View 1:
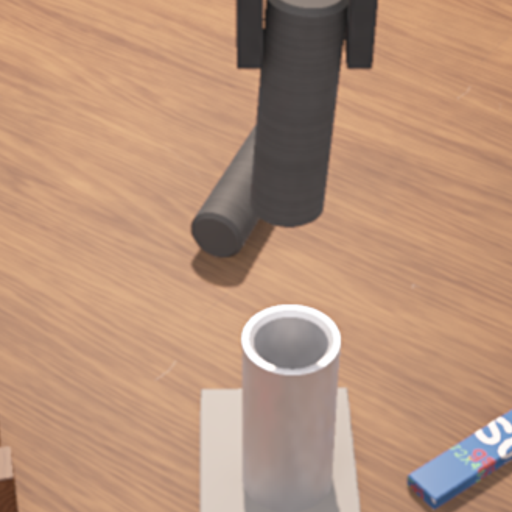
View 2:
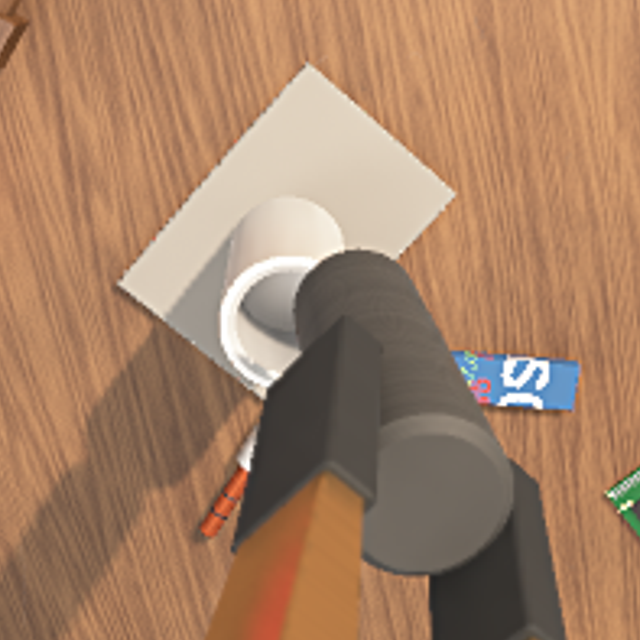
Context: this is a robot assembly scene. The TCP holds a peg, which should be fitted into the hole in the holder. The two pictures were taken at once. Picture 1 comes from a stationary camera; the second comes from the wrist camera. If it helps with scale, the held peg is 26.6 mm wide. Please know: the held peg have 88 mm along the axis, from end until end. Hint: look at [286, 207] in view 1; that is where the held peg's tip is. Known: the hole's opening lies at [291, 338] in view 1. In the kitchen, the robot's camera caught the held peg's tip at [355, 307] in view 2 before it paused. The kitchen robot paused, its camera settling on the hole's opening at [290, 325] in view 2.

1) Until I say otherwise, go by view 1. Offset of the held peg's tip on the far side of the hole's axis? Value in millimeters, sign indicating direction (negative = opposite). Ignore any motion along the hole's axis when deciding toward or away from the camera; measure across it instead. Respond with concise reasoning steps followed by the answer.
View 1: tip at [286, 207], hole at [291, 338]
View 2: tip at [355, 307], hole at [290, 325]
Let g be the gap along the axis, d the offset away from view 1's camera, and s the offset to the right in view 1
s ≈ -3.0 mm
In view 1 it looks 46.1 mm out along the axis: 0.72 g + 0.69 d = 46.1
In view 2 it looks -3.3 mm out along the axis: 0.3 g - 0.65 d + 0.7 s = -3.3
Solving: g = 43.2 mm, d = 21.8 mm
=> 21.8
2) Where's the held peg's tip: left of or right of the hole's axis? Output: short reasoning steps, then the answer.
Tip at [286, 207], hole at [291, 338]
Gap along the axis ≈ 43.0 mm
Pushed straight in, it lands at [284, 297]
Its miss has a component of 8.1 px left
Scale that way ≈ 2.71 px/mm
Offset = 8.1 / 2.71 = 3.0 mm
=> Left
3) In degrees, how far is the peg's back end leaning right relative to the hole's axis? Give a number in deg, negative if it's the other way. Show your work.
Tip at [286, 207]
50 mm back along its center line: [298, 90]
If it were straight, that would be at [289, 90]
The difference has a component of 8.9 px right
At about 2.99 px/mm, that's 8.9 / 2.99 = 3.0 mm
Its back end leans asin(3.0 / 50) = 3° that way, so its tip points left
=> 3
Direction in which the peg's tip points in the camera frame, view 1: [-0.06, 0.79, 0.61]
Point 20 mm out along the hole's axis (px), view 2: [291, 351]
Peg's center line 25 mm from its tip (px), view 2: [370, 348]
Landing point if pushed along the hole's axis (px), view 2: [343, 257]
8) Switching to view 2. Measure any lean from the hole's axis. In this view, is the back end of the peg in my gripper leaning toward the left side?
No
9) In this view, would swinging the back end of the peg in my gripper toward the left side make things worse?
No
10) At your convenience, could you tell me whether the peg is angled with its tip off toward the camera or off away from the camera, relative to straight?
Toward
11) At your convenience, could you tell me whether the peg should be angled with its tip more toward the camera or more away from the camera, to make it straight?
Away
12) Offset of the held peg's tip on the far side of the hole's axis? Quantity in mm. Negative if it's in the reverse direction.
-15.8
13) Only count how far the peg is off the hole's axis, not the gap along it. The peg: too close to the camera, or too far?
Too close
